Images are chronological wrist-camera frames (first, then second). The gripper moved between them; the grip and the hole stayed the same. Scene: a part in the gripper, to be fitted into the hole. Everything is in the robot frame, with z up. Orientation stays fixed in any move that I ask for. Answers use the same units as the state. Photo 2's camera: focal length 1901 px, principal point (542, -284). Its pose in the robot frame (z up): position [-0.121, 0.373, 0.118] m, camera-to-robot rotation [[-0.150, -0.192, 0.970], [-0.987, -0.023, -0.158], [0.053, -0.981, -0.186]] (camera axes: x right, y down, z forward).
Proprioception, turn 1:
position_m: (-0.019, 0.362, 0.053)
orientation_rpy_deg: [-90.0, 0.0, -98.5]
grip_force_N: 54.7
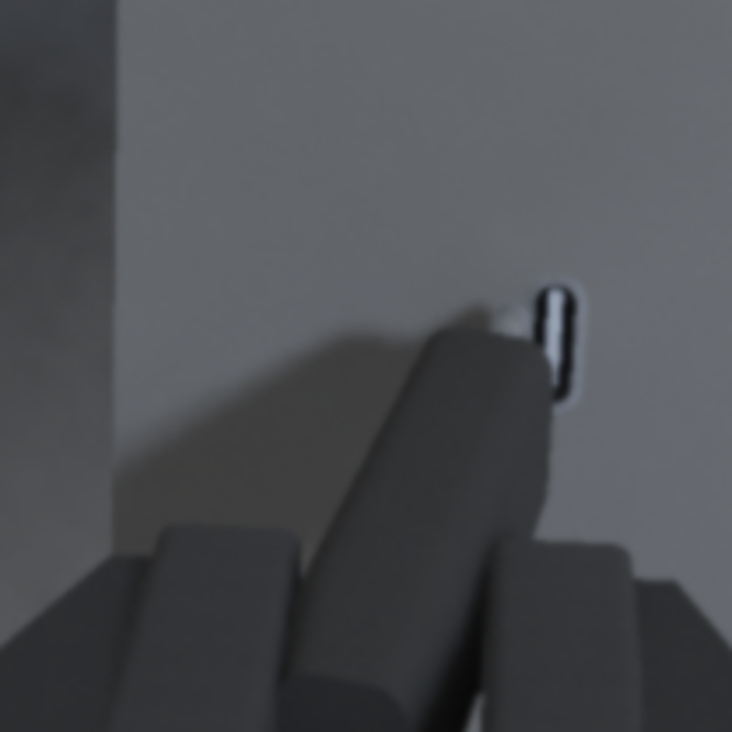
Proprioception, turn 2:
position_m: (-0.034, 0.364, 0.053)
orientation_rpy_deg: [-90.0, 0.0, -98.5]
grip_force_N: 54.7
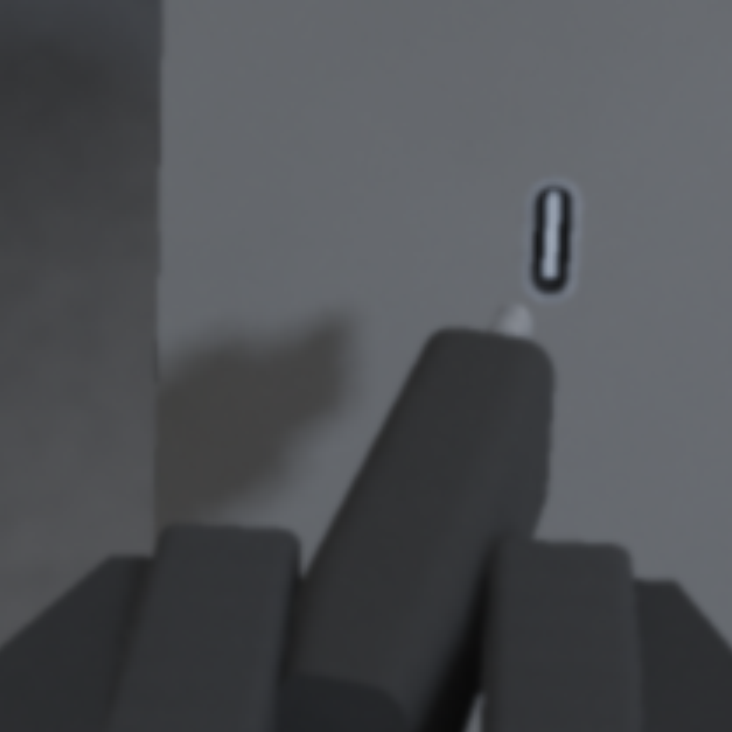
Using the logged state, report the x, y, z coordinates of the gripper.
(-0.034, 0.364, 0.053)

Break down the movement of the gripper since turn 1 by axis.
(-0.015, 0.002, 0.000)

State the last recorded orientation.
[-90.0, 0.0, -98.5]
